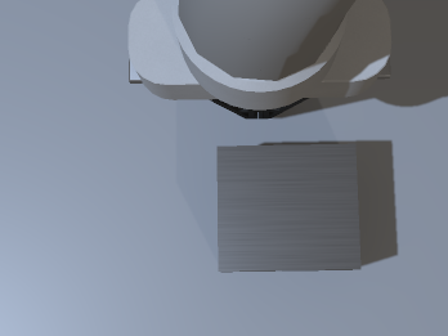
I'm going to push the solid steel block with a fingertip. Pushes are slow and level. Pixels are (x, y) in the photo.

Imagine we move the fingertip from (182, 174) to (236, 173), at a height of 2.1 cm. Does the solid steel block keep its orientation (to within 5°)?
No
